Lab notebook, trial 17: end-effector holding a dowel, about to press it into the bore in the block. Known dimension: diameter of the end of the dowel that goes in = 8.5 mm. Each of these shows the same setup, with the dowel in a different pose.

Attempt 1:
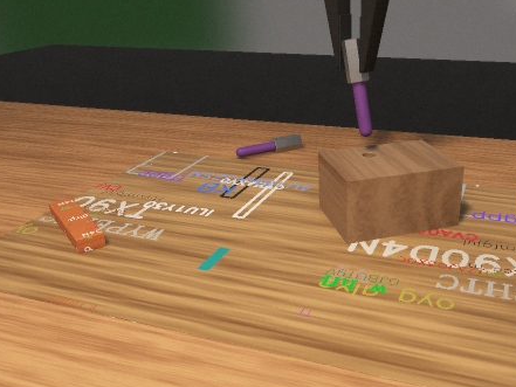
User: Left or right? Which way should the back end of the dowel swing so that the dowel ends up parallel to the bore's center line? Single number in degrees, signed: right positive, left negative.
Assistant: 10
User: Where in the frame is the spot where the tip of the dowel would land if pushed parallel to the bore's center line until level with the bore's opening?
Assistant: (366, 153)

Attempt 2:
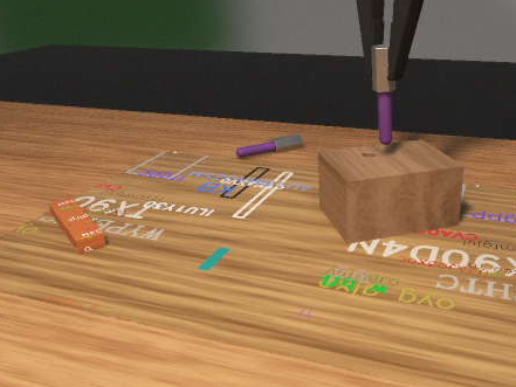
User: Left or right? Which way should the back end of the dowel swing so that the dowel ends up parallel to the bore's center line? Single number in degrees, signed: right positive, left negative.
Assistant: 3
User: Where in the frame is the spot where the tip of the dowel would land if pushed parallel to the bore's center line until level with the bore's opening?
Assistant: (385, 156)
